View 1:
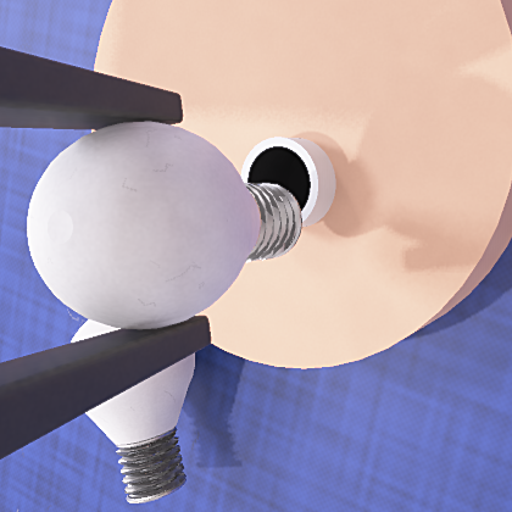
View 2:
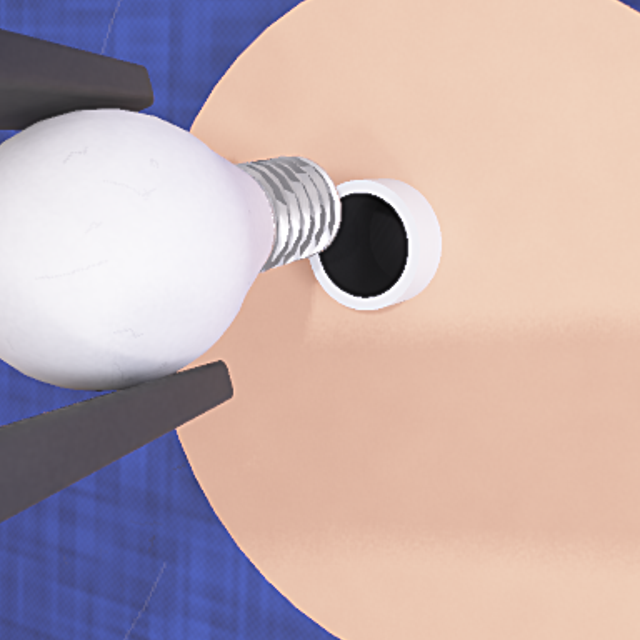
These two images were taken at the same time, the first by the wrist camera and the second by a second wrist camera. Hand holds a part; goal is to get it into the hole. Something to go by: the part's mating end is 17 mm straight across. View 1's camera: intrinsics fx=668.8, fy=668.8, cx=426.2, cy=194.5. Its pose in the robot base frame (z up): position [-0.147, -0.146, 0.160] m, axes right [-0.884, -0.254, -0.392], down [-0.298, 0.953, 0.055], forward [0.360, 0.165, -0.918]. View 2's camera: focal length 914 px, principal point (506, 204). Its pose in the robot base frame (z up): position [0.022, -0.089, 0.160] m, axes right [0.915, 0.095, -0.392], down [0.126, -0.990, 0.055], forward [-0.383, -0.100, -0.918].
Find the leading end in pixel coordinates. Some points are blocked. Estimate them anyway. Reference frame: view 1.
(271, 221)

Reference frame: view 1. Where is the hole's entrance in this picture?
(278, 184)

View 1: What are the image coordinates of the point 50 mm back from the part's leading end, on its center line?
(88, 226)

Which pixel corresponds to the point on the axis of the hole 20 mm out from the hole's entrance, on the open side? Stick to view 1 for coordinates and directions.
(221, 187)

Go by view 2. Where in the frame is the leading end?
(301, 206)

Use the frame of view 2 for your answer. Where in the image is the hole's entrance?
(362, 245)

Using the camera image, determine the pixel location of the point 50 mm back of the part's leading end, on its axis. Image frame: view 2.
(22, 269)

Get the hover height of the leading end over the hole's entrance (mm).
9 mm

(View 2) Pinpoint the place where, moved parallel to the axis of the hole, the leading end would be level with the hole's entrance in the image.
(332, 203)

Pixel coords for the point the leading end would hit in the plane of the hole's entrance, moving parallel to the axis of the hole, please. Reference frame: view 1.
(294, 218)

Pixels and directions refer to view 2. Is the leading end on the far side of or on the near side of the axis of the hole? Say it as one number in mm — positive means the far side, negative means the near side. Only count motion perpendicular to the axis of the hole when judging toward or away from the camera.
5

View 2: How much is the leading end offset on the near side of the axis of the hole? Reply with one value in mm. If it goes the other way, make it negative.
-5

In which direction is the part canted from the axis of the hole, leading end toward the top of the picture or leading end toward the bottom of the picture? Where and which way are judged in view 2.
Up

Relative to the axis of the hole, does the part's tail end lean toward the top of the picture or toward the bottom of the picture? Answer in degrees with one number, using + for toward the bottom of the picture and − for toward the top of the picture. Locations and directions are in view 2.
5

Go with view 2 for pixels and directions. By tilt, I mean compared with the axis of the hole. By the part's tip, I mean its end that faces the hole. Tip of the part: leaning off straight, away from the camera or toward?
Toward

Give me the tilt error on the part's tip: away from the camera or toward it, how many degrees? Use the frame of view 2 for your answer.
Toward the camera, 3°

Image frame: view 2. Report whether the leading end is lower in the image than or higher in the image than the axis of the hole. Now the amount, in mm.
Higher, 8 mm

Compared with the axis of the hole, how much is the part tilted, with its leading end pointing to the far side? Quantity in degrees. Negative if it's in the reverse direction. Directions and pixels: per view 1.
4

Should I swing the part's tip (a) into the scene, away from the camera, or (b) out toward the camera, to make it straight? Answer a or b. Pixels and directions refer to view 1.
b
